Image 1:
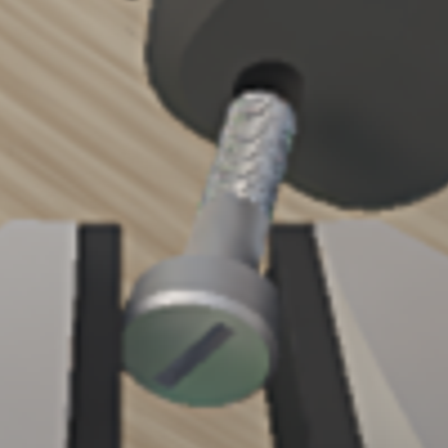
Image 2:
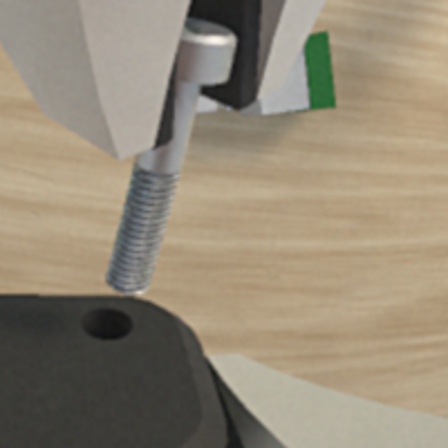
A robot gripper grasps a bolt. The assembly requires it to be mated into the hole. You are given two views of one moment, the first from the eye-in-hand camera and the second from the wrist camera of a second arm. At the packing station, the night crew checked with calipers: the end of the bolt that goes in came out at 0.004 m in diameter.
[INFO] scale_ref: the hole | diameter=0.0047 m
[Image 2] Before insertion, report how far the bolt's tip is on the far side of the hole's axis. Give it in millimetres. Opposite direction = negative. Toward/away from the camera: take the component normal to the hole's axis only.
0
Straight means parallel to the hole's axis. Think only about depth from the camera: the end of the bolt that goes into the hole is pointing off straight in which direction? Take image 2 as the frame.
Toward the camera
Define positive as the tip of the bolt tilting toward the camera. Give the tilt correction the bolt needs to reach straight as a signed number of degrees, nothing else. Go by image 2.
-5
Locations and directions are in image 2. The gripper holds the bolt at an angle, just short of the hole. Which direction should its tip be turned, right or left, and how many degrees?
Right, 6 degrees
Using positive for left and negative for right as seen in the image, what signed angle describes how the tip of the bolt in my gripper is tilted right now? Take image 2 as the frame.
6°
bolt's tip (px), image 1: [261, 118]
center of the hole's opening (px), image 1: [269, 91]
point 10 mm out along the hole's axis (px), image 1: [272, 174]
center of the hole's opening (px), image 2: [107, 323]
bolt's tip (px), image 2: [126, 283]
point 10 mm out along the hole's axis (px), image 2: [118, 236]
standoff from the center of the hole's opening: 5 mm
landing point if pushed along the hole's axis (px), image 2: [120, 327]
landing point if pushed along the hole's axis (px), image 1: [260, 77]
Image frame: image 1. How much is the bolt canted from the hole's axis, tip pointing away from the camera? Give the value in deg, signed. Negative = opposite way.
+1
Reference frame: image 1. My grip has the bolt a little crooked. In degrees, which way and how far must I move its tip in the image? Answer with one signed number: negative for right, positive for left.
8°
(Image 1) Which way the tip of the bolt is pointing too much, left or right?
It points too much to the right.
